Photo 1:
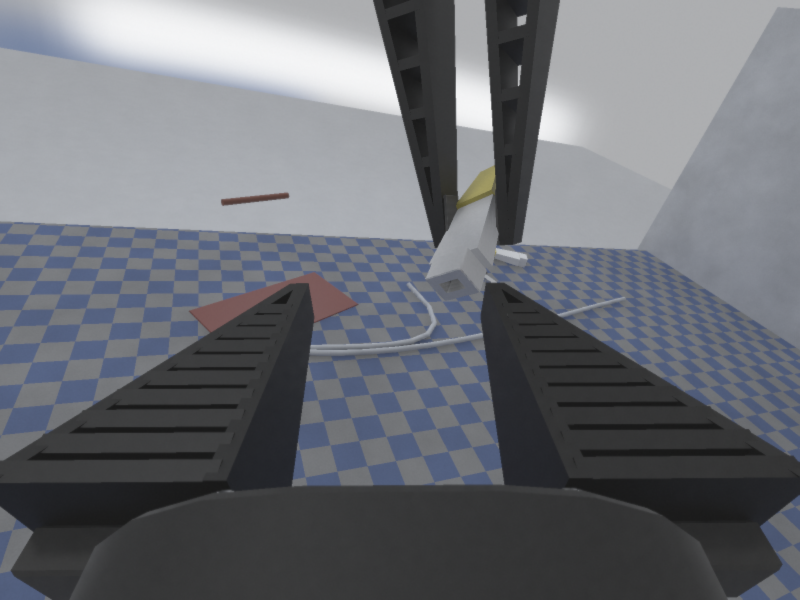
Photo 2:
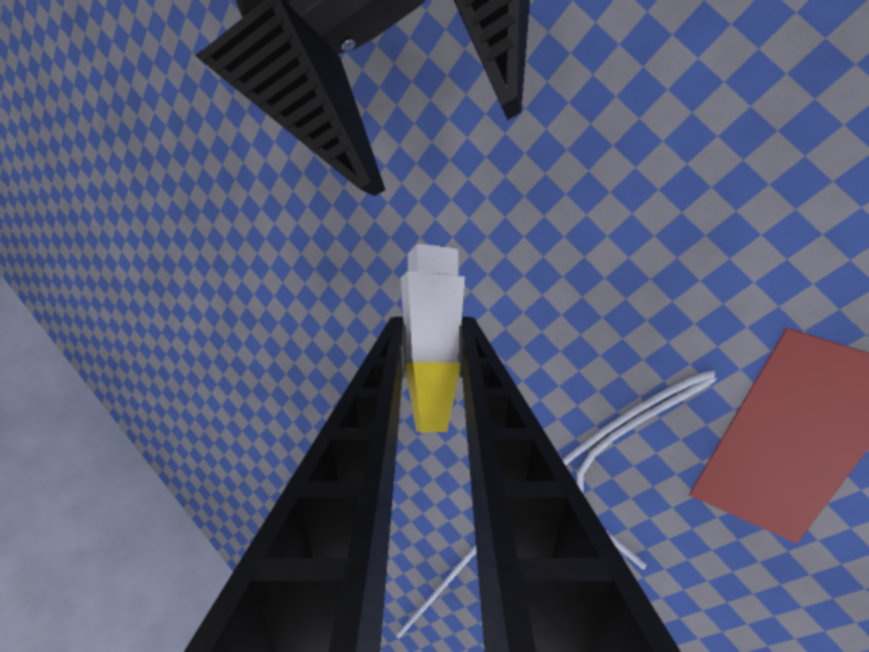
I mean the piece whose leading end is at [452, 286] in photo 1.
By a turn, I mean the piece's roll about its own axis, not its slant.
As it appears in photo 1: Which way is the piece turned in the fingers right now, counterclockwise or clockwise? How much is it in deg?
Counterclockwise, 19.7 degrees
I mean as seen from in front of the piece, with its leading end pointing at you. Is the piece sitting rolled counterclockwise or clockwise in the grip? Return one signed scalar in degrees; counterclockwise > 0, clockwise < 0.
19.7
